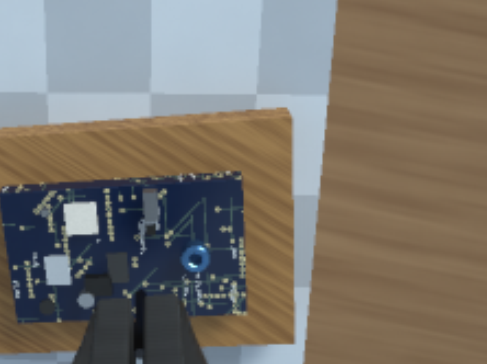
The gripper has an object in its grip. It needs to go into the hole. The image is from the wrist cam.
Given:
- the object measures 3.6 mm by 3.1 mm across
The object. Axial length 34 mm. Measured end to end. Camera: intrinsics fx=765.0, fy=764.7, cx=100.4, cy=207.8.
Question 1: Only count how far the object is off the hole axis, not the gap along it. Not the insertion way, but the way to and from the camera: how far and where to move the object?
7 mm closer to the camera
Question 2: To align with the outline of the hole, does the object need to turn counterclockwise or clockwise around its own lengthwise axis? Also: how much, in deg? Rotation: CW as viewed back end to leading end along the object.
Can't tell exactly from this view: somewhere between 12° clockwise and 34° counterclockwise. A closer look or another angle would help.
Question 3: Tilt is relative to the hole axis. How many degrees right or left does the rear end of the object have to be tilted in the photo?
2° left.
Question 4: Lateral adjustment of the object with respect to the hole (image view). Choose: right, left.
Right
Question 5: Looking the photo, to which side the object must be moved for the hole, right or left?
Right
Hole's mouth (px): [195, 260]
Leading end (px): [141, 294]
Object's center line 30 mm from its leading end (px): [140, 346]
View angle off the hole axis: 24°
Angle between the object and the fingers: 0°
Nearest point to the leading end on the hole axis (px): [196, 274]
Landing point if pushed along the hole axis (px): [142, 279]
